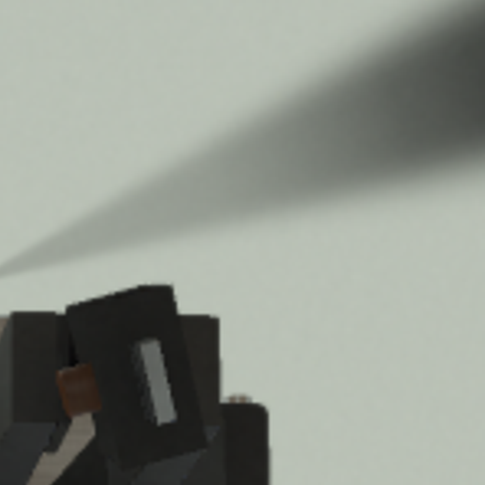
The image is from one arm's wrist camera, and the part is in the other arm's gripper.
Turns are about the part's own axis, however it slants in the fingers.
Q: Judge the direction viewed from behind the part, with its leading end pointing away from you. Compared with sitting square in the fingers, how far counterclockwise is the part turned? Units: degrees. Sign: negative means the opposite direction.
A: -16

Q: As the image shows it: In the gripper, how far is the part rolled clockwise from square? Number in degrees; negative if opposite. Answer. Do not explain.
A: -16

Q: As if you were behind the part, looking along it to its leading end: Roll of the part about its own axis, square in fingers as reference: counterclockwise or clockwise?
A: clockwise
